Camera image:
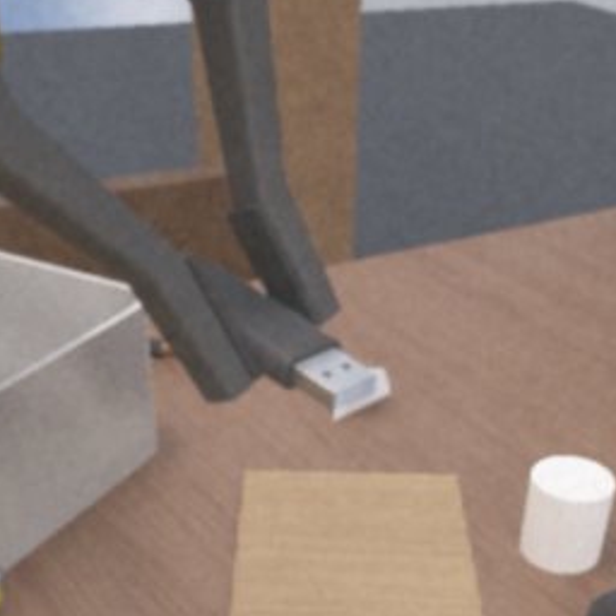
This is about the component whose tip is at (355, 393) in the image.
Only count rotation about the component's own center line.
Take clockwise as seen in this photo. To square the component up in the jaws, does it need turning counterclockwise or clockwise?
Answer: Counterclockwise
